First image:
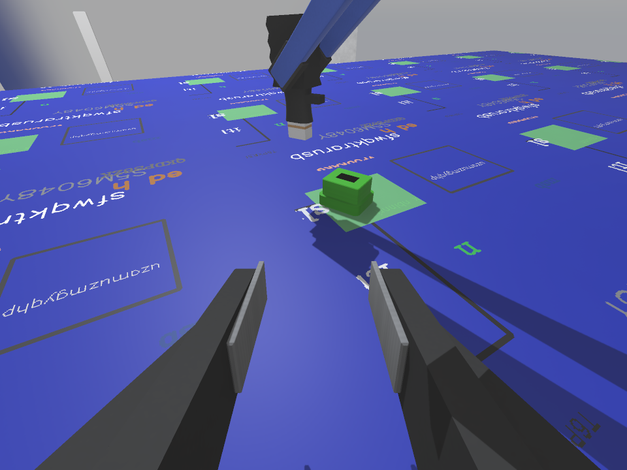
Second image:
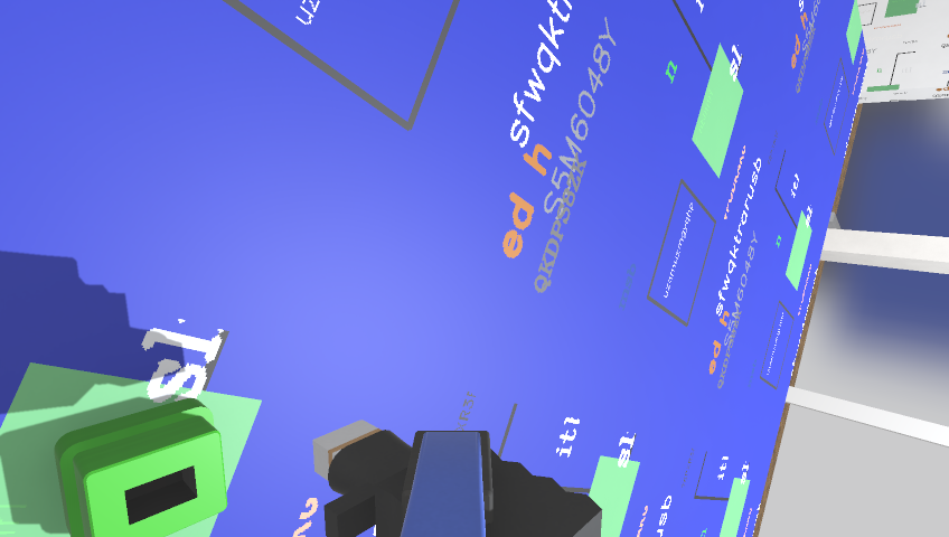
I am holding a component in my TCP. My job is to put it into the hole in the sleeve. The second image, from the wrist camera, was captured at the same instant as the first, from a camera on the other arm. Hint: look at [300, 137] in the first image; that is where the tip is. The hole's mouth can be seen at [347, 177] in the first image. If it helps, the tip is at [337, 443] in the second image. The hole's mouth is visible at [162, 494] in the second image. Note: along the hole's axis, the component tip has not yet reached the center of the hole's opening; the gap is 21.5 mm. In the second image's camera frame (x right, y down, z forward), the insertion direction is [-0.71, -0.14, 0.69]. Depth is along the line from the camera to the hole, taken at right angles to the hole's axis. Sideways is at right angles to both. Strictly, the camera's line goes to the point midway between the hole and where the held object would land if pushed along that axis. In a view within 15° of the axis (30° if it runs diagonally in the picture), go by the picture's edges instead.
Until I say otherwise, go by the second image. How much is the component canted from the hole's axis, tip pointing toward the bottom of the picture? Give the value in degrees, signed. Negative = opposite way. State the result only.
+1.5
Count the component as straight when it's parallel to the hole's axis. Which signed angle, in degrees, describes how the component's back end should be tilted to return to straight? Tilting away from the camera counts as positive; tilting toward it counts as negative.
-1.6°
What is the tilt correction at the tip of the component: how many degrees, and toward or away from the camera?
1.6° away from the camera
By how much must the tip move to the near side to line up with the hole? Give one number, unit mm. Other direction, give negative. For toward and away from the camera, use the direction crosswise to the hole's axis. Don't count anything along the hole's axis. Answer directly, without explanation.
+7.6
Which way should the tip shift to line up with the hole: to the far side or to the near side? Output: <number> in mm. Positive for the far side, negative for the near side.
-7.6
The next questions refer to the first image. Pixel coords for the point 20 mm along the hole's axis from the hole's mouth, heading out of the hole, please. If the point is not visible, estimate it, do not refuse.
[349, 144]
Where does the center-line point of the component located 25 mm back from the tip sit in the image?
[297, 88]
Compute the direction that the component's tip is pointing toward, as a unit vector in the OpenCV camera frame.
[0.03, 0.80, 0.59]
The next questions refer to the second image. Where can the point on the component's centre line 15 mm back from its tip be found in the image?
[383, 472]
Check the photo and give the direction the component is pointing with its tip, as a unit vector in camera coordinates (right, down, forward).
[-0.74, -0.14, 0.66]
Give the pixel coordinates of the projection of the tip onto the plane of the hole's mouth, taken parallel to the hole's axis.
[288, 410]
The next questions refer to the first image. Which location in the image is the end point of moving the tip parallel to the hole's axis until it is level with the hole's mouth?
[301, 171]
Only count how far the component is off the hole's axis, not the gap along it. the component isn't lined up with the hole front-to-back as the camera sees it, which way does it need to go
forward, toward the camera
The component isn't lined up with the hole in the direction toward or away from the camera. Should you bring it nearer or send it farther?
Nearer
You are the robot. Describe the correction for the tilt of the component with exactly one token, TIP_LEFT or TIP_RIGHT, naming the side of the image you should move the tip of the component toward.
TIP_LEFT
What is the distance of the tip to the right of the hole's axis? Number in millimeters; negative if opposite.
-27.9
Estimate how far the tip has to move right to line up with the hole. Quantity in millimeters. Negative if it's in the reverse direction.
+27.9
